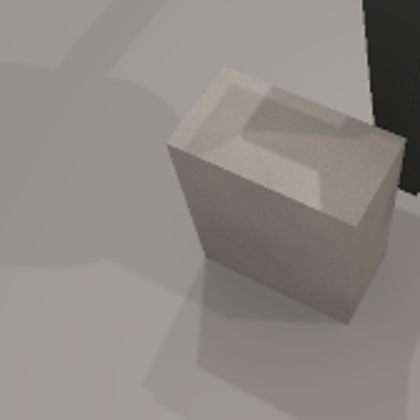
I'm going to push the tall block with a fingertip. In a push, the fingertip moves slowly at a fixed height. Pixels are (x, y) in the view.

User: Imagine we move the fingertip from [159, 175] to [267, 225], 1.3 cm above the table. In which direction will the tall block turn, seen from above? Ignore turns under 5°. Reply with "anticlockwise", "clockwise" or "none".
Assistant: none

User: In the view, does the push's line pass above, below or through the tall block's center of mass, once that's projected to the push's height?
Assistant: Through it

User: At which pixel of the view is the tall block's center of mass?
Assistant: [291, 206]
